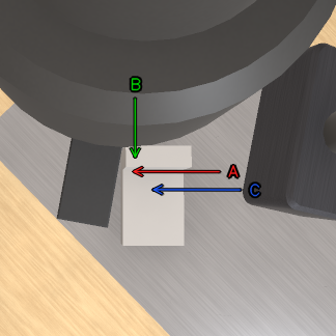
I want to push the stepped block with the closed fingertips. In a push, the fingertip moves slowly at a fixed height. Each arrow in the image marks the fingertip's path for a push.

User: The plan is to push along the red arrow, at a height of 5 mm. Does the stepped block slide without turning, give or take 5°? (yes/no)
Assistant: no

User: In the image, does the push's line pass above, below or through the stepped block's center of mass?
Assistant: Above it

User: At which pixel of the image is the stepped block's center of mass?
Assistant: (152, 189)

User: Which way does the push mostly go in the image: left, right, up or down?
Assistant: left

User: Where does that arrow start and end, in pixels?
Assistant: From (219, 171) to (133, 171)
